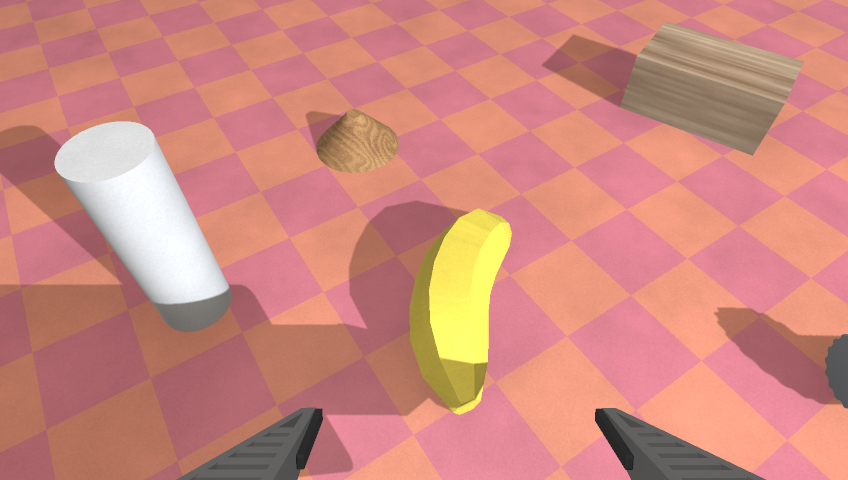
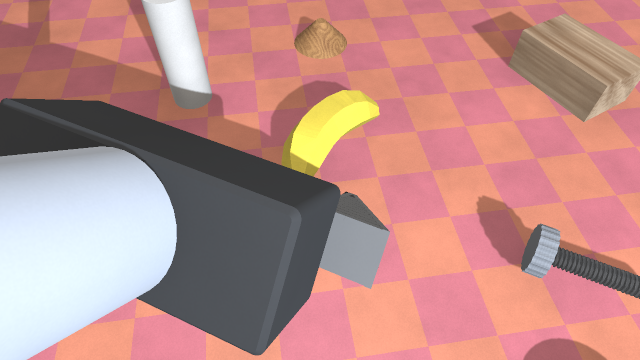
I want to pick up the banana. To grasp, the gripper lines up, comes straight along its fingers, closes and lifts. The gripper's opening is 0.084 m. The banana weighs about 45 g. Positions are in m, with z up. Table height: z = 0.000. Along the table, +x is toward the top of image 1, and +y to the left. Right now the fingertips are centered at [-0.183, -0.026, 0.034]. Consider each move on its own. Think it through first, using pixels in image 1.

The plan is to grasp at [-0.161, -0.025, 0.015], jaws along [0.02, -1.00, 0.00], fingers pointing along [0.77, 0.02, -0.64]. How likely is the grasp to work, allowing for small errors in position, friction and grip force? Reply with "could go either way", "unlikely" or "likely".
Open fingertips: [335, 378] and [566, 373]
Their height above the table: 0.015 m
Way in: clear.
The fingers overlap it by 0.002 m from their tips.
They meet a corner or a slope.
That's too steep for friction to hold.
Answer: unlikely

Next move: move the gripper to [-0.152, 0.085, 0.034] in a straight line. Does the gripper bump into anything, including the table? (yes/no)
Path of the gripper's tip: [458, 414] to [133, 328]
Height above the table: 0.034 m to 0.034 m
Nothing is in the way.
Answer: no

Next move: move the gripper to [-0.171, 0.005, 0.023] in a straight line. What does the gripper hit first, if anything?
Path of the gripper's tip: [458, 414] to [363, 393]
Height above the table: 0.034 m to 0.023 m
Nothing is in the way.
Answer: Nothing
